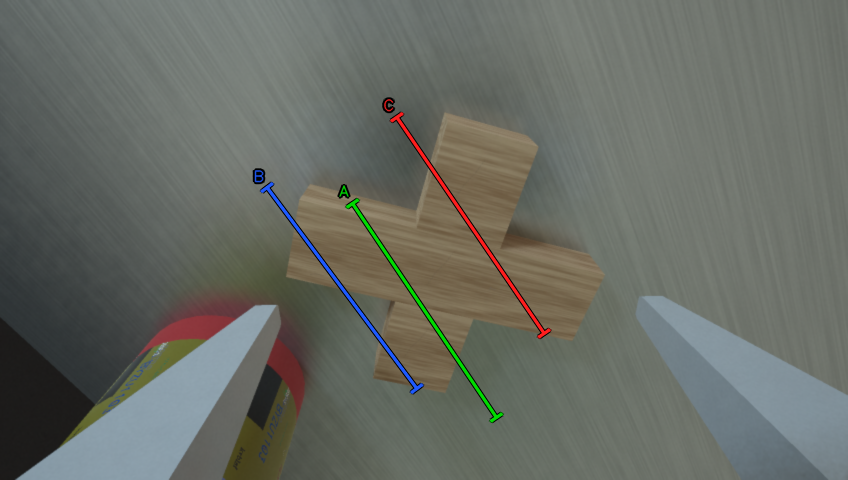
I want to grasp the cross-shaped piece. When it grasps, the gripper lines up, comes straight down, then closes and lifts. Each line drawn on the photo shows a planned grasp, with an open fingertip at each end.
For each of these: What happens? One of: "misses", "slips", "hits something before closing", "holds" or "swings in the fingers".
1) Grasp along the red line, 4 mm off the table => holds
